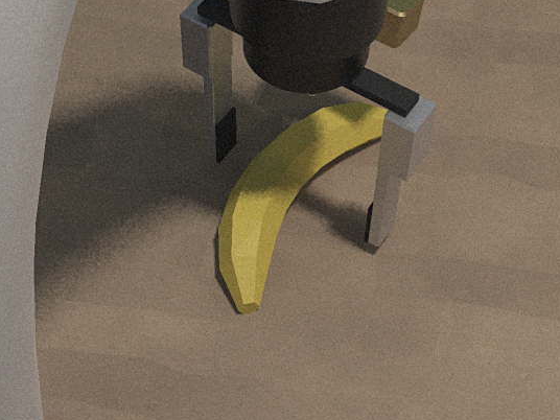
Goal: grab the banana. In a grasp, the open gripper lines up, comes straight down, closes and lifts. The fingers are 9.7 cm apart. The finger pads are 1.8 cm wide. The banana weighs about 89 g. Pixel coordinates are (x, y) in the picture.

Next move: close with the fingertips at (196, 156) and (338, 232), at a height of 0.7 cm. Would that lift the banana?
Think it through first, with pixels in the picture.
Way in: clear.
The fingers overlap it by 2.2 cm from their tips.
Width at the pads: 3.4 cm
Once gripped, the pads press on it head-on.
Weight: about 89 g
Center of mass: (288, 181), 1.3 cm horizontally from the middle of where it's gripped
The pads can hold that.
Answer: Yes
